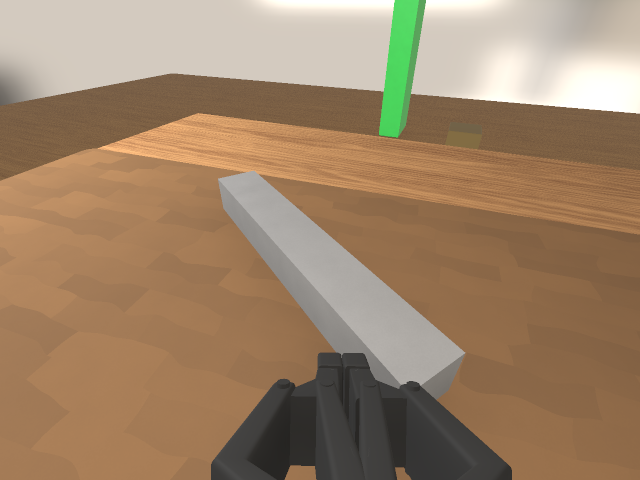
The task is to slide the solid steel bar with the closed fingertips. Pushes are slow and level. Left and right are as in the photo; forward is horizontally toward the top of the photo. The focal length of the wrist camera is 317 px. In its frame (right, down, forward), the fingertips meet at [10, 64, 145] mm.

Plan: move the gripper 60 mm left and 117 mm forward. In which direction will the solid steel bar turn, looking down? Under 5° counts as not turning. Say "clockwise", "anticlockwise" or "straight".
straight
